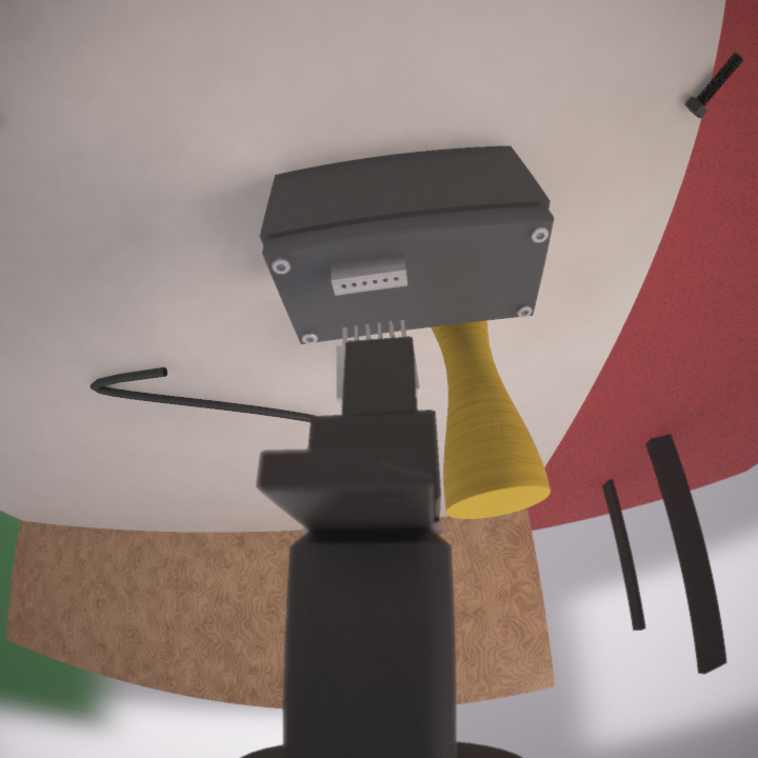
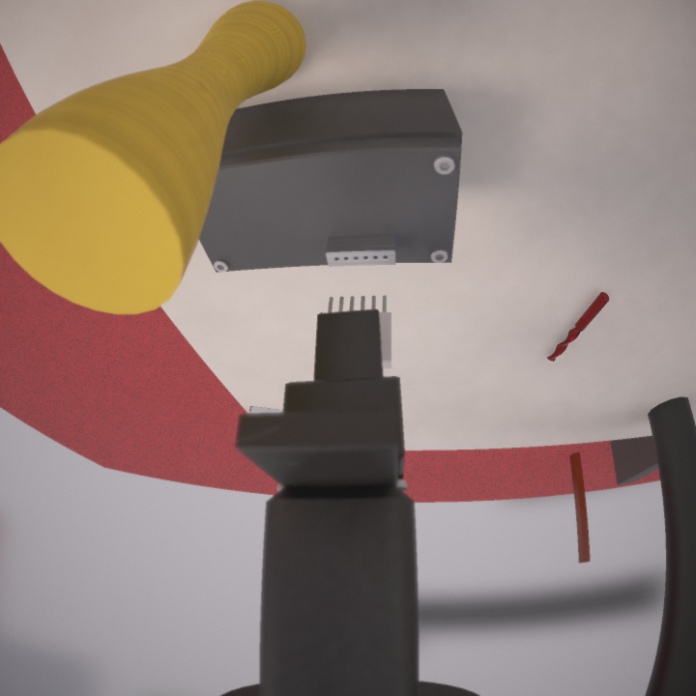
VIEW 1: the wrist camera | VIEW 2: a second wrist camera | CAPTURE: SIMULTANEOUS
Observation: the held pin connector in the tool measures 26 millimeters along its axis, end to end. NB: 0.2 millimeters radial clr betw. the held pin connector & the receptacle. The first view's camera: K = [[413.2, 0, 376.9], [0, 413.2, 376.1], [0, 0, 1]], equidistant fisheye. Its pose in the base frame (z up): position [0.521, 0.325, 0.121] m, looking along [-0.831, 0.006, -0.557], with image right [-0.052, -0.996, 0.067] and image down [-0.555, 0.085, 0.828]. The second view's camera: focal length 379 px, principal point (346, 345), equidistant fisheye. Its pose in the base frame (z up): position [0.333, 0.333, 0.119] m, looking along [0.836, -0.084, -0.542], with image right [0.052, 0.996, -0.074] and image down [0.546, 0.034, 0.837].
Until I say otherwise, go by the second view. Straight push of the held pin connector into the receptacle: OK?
Yes. It's lined up and straight, so slide it straight in.
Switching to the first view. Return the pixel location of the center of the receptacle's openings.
(369, 282)
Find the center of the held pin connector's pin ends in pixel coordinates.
(373, 324)
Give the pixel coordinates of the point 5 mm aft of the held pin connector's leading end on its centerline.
(374, 337)
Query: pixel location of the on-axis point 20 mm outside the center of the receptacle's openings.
(373, 328)
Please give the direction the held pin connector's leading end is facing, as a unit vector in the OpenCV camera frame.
[-0.06, -0.83, 0.56]
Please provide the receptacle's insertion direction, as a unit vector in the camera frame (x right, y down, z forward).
[-0.07, -0.83, 0.56]
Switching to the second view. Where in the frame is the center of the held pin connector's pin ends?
(357, 297)
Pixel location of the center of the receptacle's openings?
(360, 258)
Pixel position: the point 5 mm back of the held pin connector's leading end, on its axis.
(357, 309)
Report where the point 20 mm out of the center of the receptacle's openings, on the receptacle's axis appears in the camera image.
(357, 301)
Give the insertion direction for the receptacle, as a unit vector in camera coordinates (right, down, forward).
[0.07, -0.84, 0.54]
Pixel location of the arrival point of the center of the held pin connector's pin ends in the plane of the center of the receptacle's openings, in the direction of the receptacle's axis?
(360, 258)
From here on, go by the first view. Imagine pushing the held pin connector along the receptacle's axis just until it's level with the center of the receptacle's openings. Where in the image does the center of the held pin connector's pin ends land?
(370, 283)
